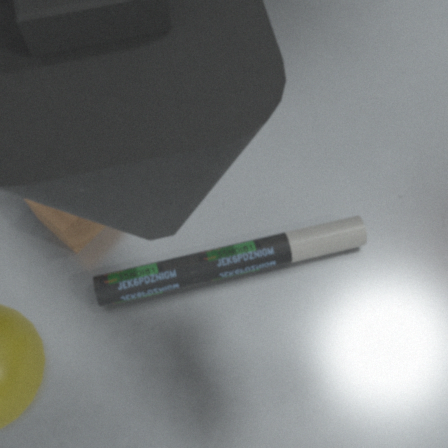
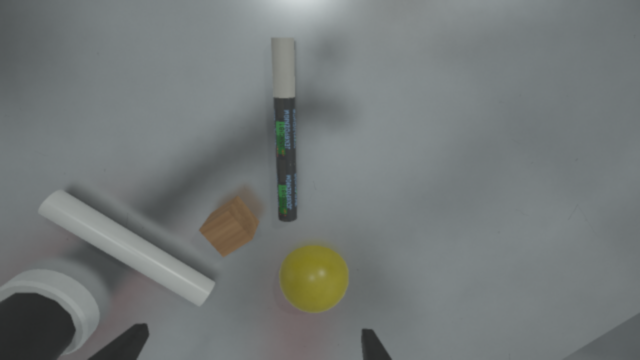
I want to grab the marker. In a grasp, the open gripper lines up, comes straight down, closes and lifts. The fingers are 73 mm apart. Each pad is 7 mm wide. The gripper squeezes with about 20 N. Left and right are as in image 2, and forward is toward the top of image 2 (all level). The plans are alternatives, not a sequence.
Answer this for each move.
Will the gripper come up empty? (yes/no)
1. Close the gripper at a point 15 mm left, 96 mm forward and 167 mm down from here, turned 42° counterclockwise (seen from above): yes
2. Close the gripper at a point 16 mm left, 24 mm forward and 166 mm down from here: no
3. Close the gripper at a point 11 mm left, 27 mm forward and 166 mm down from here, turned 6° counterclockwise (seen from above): no
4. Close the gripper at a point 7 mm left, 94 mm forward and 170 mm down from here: no
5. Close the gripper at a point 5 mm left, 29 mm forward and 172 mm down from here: no
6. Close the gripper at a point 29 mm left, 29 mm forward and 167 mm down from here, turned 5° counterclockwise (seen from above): no
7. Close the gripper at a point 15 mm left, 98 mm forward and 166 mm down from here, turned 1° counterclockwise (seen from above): no
